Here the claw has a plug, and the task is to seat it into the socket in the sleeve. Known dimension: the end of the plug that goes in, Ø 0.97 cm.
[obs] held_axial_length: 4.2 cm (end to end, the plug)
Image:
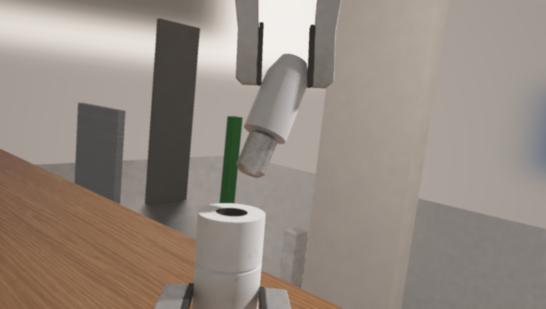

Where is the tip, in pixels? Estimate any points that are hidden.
x=248, y=173
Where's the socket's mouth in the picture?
x=231, y=212
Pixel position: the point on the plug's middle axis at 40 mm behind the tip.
x=292, y=65
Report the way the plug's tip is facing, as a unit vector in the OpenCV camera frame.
[-0.36, 0.91, -0.22]
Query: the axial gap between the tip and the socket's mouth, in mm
11.4 mm
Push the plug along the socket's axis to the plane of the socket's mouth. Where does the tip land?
x=246, y=208
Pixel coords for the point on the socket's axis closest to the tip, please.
x=234, y=176
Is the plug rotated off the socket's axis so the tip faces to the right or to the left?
left
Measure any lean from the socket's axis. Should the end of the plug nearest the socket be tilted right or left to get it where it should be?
right
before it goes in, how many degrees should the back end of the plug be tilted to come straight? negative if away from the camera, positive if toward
+20°
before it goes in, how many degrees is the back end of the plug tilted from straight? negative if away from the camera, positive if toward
-20°
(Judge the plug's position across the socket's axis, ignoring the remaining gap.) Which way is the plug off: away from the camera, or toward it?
away
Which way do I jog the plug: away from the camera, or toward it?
toward
